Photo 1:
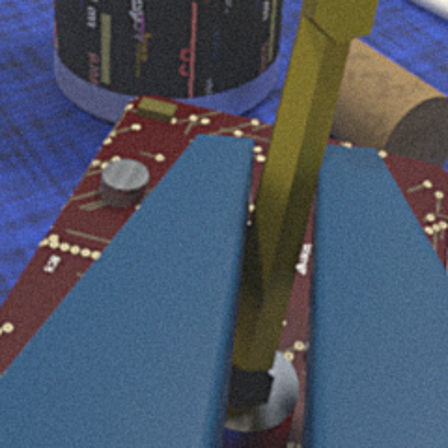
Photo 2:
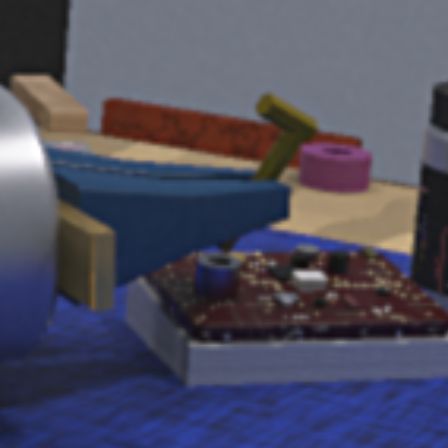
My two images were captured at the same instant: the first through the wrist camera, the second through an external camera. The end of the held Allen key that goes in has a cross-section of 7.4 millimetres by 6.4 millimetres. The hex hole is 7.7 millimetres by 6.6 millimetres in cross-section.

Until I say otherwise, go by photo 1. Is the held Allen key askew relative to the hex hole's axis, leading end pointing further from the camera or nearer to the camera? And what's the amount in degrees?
nearer, 28 degrees
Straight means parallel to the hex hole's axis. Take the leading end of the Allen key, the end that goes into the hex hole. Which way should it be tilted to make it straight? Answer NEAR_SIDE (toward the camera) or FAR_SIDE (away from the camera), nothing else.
FAR_SIDE
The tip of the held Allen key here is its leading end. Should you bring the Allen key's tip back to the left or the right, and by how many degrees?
The right, 3°
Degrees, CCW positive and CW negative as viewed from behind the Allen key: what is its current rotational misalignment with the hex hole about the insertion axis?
10°
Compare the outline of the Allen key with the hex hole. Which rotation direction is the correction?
Clockwise
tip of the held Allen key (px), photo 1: [244, 360]
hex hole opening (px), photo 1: [244, 382]
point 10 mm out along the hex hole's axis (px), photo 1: [257, 319]
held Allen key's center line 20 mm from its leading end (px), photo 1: [286, 190]
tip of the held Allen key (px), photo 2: [219, 247]
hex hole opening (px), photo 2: [219, 260]
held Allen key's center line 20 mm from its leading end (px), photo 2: [257, 190]
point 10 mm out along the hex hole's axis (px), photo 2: [223, 227]
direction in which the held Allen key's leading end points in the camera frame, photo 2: [-0.56, 0.83, 0.03]
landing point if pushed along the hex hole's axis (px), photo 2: [217, 259]
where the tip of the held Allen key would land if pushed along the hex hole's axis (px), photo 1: [240, 384]
